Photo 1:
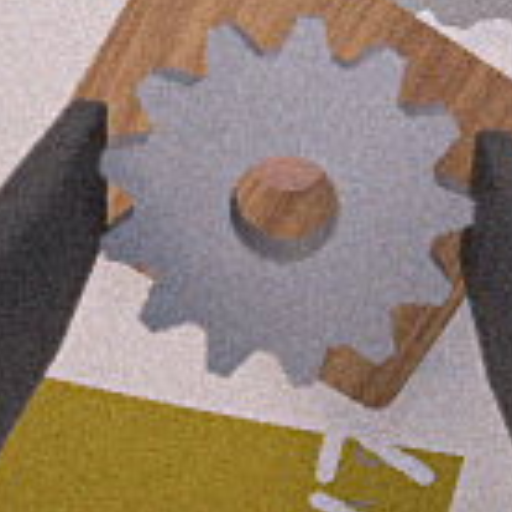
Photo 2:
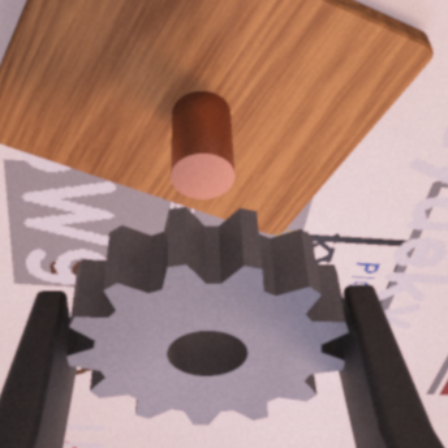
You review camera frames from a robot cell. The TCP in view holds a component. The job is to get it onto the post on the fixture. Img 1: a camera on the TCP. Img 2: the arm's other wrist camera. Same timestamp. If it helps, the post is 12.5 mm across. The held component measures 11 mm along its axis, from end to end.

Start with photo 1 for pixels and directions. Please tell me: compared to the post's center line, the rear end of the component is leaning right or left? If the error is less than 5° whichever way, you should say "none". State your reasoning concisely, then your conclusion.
Leading end at [285, 189]
10 mm back along its center line: [284, 207]
If it were straight, that would be at [284, 207]
The difference has a component of 0.1 px left
At about 8.56 px/mm, that's 0.1 / 8.56 = 0.0 mm
Its rear end leans asin(0.0 / 10) = 0° that way
Final answer: none
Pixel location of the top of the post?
[289, 150]
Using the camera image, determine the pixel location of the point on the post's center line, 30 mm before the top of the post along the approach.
[286, 192]
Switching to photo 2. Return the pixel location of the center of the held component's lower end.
[205, 296]
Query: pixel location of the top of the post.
[202, 177]
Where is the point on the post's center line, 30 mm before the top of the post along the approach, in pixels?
[205, 304]
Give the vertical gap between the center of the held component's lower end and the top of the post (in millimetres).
28.4 mm
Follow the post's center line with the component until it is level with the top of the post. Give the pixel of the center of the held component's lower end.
[203, 177]
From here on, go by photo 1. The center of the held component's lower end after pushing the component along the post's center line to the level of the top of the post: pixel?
[289, 150]
